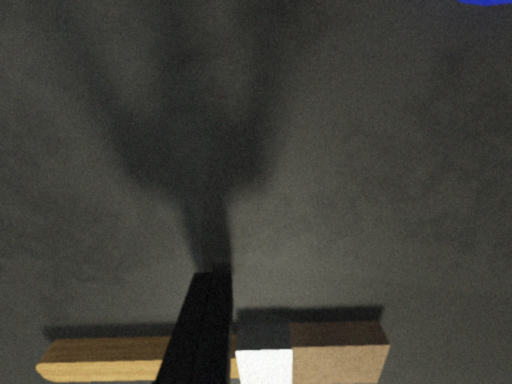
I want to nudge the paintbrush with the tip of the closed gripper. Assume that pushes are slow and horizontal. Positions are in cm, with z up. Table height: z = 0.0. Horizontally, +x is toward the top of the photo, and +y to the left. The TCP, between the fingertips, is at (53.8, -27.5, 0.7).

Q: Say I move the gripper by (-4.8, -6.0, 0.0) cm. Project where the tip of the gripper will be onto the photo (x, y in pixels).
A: (338, 354)

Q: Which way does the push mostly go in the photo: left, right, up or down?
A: right

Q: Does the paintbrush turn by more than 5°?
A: Yes.

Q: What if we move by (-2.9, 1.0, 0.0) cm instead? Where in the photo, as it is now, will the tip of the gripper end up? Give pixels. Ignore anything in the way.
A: (199, 330)

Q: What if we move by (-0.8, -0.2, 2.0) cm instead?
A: (212, 350)

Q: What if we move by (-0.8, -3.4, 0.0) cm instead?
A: (295, 302)
